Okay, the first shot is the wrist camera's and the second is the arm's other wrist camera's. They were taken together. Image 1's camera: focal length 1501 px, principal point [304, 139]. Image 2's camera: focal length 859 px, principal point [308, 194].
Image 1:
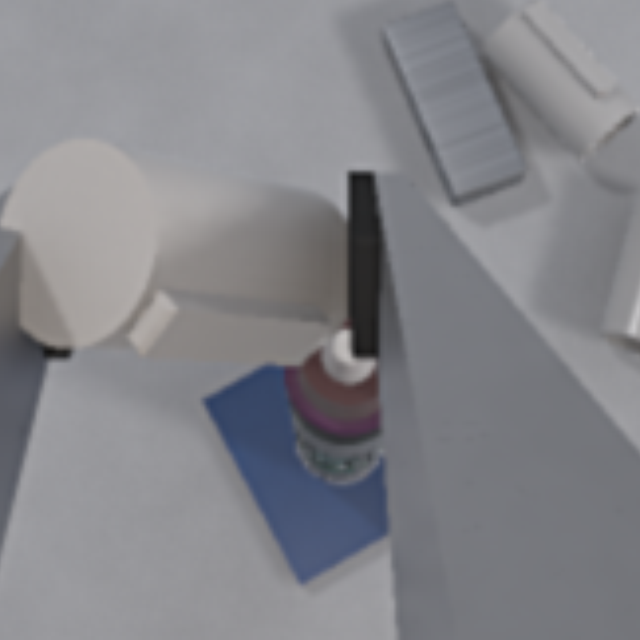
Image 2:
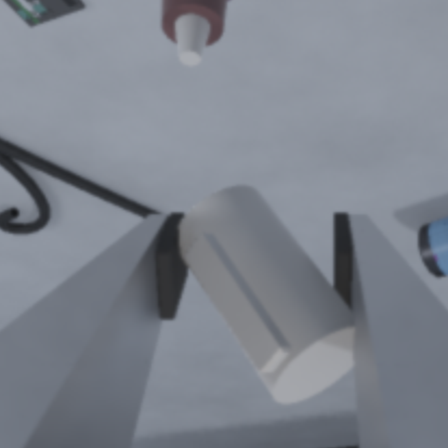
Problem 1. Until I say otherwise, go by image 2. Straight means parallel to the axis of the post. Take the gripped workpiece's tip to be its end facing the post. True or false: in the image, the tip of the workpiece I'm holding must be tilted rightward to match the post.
True

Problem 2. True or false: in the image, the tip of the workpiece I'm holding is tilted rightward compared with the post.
False

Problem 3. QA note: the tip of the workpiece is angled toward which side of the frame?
Left

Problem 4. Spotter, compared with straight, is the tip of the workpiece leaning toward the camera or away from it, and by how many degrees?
Away from the camera, 10.6°

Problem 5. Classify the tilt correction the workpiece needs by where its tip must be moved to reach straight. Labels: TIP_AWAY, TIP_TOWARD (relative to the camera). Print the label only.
TIP_TOWARD

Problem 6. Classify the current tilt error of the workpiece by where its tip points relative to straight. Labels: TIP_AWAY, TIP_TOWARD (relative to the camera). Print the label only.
TIP_AWAY

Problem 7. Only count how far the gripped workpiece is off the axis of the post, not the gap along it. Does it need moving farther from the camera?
No.

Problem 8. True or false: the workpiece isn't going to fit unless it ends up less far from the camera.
True

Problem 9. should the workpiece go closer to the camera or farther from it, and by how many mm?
closer to the camera, 1.3 mm

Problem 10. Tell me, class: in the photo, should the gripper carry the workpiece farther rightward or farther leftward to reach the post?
It should carry it farther leftward.

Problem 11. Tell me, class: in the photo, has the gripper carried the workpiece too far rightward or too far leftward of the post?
It has carried it too far rightward.
